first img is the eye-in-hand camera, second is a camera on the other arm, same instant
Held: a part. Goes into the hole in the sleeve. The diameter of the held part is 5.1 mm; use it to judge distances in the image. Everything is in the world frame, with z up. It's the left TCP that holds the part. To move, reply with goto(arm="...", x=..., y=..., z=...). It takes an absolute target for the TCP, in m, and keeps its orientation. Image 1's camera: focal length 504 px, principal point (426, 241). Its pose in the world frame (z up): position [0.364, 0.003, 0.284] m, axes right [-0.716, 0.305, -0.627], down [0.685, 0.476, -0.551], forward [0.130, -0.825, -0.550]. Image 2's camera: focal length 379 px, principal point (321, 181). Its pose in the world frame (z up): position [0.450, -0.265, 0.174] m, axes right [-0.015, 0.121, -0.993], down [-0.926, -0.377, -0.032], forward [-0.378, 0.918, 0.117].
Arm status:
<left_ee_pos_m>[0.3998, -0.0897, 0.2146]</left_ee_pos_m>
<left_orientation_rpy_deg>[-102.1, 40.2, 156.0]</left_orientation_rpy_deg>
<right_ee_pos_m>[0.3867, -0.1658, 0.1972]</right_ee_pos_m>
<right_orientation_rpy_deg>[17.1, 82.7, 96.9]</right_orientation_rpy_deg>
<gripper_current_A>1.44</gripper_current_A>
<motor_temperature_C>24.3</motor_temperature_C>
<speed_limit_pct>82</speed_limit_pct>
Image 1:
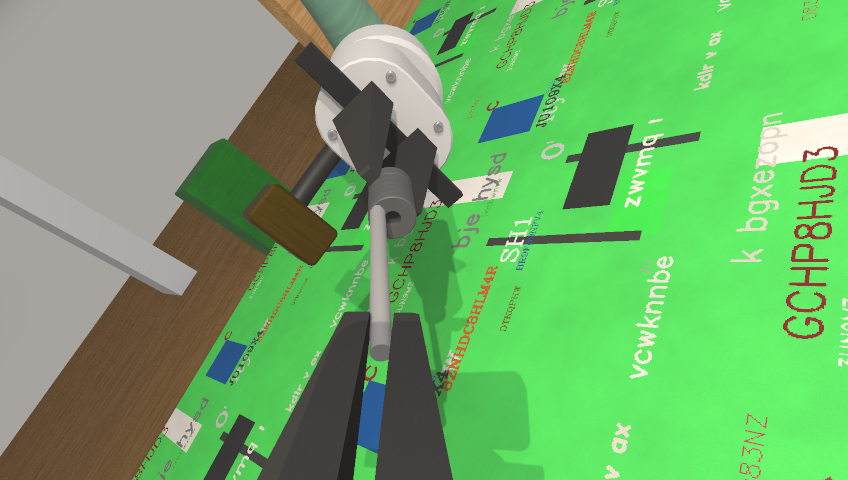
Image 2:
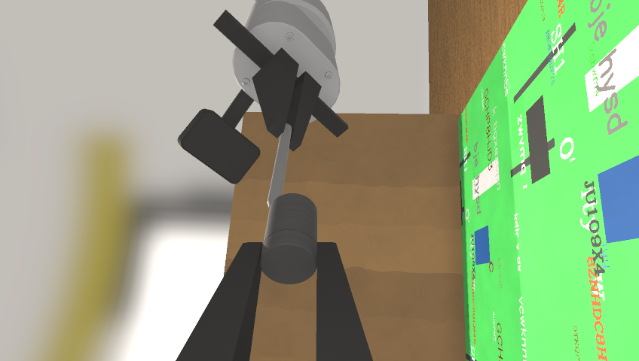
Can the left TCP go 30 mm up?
goto(arm="left", x=0.3998, y=-0.0897, z=0.2446)
